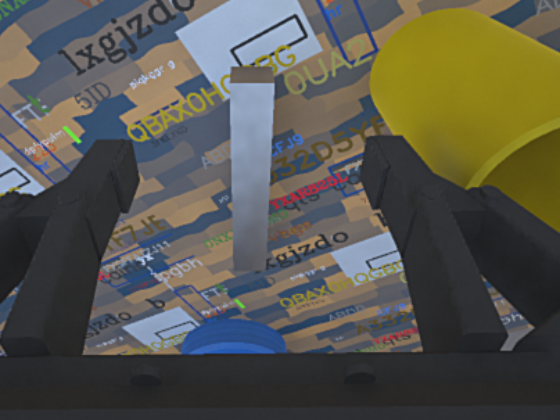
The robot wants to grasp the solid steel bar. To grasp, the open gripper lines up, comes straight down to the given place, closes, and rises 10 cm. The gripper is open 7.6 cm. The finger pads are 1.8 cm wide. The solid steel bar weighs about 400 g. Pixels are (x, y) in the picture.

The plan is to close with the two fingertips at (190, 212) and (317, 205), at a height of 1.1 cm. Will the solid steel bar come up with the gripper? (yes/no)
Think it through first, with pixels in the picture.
Way in: clear.
The fingers overlap it by 0.7 cm from their tips.
Width at the pads: 2.1 cm
Once gripped, the pads press on it head-on.
Weight: about 400 g
Center of mass: (250, 181), 2.0 cm horizontally from the middle of where it's gripped
The pads can hold that.
Answer: yes
